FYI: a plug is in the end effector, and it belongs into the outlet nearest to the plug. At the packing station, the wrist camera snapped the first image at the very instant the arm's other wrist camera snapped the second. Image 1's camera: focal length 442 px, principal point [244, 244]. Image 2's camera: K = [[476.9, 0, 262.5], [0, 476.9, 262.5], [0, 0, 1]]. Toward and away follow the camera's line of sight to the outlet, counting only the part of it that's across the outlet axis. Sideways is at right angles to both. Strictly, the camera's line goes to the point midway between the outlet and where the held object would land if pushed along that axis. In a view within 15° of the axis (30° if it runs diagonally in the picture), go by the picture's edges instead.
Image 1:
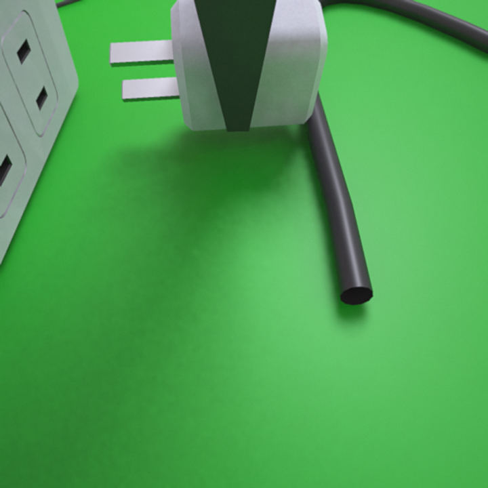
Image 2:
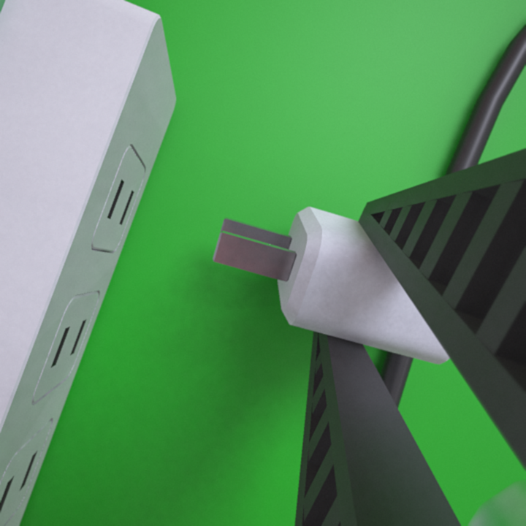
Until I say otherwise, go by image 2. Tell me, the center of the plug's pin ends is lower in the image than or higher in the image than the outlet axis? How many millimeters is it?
Higher, 0.3 mm
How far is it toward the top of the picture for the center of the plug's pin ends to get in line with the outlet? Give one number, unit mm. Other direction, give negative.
-0.3
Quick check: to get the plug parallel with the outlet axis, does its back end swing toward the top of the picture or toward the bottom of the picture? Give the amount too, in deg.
Down, 4.1 degrees
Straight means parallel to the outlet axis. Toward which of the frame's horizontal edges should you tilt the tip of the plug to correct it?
Toward the top edge
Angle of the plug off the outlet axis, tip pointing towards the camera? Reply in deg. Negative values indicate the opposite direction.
0.0
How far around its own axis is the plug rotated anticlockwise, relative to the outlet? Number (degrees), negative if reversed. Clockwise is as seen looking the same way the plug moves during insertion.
19.0
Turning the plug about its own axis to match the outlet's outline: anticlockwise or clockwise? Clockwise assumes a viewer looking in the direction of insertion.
Clockwise
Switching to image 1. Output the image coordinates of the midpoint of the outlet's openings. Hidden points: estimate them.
[33, 75]
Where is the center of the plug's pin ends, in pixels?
[116, 74]
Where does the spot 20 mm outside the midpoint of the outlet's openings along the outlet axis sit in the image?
[110, 74]
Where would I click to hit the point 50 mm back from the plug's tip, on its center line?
[306, 63]
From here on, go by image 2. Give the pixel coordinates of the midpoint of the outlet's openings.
[121, 203]
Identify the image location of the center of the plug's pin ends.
[218, 237]
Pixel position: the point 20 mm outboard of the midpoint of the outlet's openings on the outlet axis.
[212, 236]
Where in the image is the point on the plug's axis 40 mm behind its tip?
[392, 287]
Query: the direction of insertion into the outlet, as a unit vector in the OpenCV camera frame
[-0.93, -0.34, -0.11]
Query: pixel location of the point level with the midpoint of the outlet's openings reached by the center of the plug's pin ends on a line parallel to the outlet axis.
[122, 202]
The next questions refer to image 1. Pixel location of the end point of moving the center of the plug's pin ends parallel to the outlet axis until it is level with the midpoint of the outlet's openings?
[33, 75]
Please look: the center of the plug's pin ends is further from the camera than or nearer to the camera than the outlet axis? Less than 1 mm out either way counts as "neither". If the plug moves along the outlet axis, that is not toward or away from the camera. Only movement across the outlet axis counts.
neither
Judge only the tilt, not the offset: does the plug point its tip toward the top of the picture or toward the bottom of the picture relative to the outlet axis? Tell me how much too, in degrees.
Down, 2.2 degrees
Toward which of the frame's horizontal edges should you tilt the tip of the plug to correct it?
Toward the top edge
